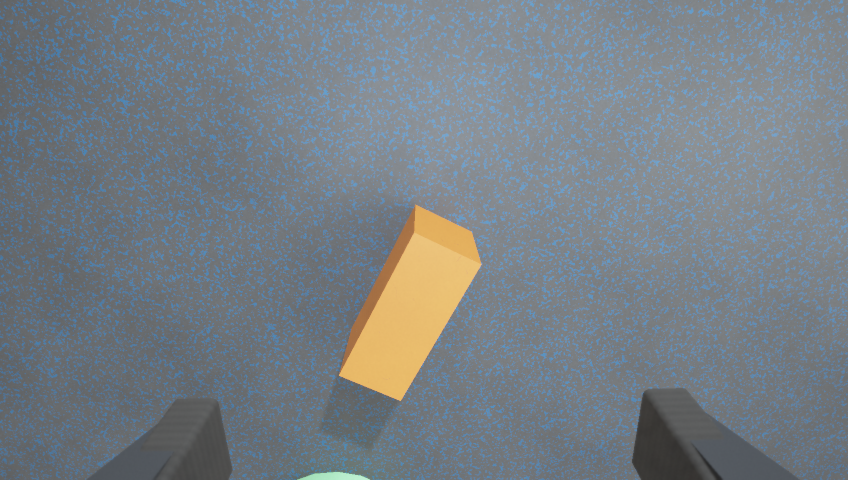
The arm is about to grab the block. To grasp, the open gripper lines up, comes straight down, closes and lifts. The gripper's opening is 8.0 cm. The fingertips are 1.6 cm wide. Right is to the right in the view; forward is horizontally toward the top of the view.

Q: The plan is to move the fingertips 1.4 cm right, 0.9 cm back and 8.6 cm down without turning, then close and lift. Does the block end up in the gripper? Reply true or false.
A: true

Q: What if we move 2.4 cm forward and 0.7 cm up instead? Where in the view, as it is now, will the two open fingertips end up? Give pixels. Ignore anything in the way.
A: (190, 347) and (675, 336)

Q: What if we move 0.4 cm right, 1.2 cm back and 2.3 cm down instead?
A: (283, 407) and (604, 400)

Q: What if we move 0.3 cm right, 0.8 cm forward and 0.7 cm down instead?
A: (251, 380) and (642, 371)

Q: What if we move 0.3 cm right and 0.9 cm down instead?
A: (256, 404) and (631, 396)

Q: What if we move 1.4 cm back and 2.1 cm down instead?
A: (268, 416) and (591, 409)

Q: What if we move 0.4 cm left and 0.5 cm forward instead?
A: (202, 413) and (620, 404)

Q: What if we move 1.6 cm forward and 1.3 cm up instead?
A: (179, 417) and (688, 406)
